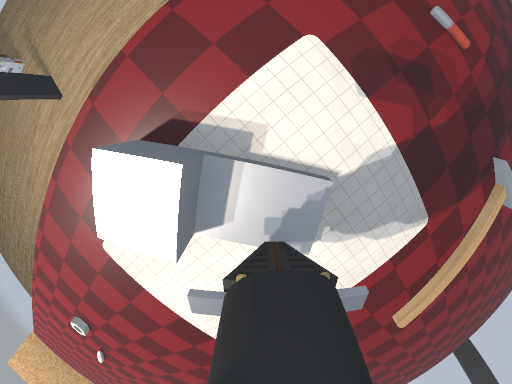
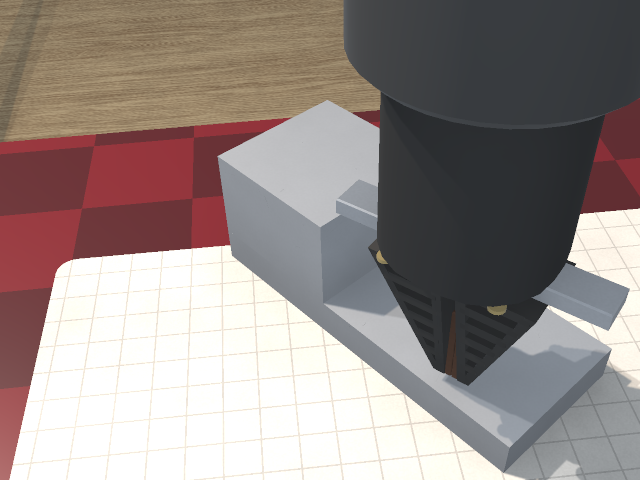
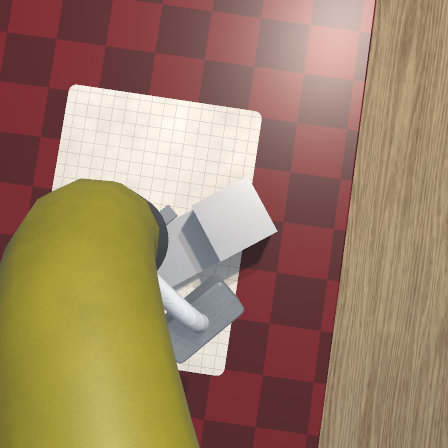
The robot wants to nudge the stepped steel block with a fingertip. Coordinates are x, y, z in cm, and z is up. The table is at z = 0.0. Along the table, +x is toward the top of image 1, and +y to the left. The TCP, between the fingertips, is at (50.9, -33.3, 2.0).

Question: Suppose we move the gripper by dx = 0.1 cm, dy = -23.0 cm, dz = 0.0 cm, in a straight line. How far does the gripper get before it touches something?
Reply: All the way

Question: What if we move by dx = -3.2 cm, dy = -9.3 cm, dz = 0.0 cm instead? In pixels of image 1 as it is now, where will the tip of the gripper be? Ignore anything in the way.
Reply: (379, 270)

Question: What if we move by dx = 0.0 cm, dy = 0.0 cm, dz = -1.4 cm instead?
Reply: (273, 235)

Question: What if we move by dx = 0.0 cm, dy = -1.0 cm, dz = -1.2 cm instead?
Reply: (286, 236)
